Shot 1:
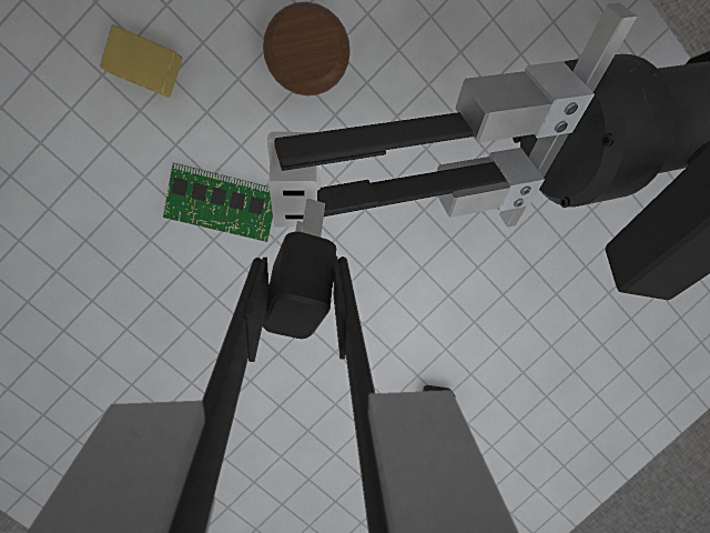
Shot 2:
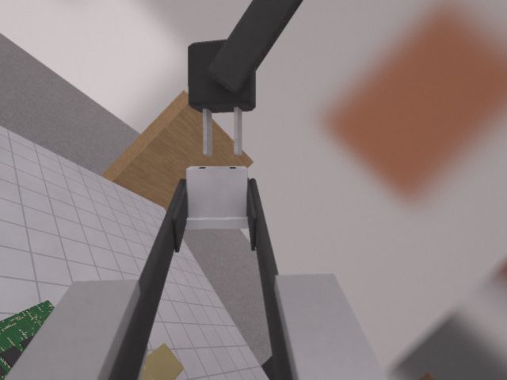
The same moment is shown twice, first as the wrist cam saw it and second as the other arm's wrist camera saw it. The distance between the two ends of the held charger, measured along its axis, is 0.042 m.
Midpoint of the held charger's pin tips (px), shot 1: (310, 212)
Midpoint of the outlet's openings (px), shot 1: (294, 205)
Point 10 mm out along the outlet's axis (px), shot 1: (294, 227)
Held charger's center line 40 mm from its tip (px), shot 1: (294, 313)
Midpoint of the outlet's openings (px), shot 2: (217, 167)
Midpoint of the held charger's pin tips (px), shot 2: (222, 155)
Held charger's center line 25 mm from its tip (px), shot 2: (222, 92)
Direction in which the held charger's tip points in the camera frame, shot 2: [0.00, 1.00, 0.03]
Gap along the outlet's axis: 5.5 mm
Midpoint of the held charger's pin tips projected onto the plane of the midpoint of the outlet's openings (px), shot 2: (222, 169)
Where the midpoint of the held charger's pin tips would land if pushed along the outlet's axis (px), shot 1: (310, 201)
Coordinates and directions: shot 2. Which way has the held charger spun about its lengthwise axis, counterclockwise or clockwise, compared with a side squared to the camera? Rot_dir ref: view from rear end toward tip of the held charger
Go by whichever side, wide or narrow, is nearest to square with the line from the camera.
Clockwise
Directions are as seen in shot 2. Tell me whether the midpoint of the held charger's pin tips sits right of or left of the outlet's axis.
Right
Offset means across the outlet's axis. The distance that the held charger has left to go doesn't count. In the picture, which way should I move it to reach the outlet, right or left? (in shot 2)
left
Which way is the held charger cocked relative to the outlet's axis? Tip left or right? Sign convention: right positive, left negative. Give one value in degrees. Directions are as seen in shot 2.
0
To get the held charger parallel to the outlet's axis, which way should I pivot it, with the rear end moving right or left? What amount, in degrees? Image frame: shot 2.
0°
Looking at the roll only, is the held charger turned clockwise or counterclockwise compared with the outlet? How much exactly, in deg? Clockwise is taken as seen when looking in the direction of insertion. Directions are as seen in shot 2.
Clockwise, 17°
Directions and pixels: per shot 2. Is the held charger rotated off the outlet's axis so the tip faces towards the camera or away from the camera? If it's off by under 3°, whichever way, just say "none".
Towards
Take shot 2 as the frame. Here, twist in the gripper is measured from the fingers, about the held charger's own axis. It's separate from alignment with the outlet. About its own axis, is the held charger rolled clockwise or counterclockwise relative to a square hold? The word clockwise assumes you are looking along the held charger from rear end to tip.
Clockwise
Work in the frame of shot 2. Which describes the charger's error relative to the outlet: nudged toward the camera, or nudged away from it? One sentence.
It's nudged toward the camera.
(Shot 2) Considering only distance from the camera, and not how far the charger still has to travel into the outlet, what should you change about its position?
Move it farther from the camera
